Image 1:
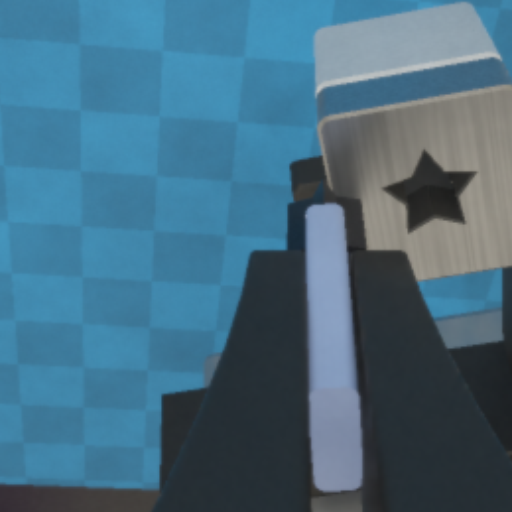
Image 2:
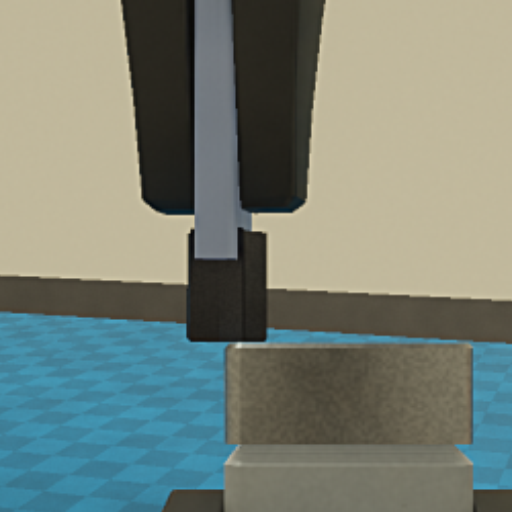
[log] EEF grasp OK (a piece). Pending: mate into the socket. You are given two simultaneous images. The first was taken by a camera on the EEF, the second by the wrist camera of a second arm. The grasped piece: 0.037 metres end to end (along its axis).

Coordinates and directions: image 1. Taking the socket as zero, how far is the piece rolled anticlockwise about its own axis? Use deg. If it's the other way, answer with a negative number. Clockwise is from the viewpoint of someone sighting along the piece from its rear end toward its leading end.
-7
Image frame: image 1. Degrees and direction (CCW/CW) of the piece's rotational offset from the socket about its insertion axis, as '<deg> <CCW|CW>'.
7 CW
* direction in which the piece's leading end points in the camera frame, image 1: [0.00, -0.40, 0.92]
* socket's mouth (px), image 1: (431, 194)
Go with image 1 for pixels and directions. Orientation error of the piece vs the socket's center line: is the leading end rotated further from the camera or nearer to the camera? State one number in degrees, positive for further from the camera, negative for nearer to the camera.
0
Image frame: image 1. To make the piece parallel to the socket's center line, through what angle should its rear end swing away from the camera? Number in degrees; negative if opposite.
0
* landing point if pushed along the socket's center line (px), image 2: (224, 343)
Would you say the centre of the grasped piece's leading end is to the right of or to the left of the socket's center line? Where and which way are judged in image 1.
left
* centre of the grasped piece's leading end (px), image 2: (224, 341)
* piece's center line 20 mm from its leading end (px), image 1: (330, 313)
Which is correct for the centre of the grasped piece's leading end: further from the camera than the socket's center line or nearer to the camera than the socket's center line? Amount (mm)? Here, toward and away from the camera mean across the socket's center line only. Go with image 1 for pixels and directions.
0.1 mm further
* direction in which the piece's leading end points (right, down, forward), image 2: [0.00, 1.00, -0.01]
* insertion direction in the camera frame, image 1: [0.00, -0.40, 0.92]
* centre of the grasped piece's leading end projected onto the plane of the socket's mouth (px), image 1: (325, 210)
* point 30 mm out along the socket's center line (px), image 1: (474, 359)
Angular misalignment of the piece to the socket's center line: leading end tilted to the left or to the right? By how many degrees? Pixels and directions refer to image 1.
0 degrees
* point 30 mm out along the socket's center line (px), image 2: (345, 40)
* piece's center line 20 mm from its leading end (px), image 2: (224, 140)
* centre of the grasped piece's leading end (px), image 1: (325, 210)
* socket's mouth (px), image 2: (345, 343)
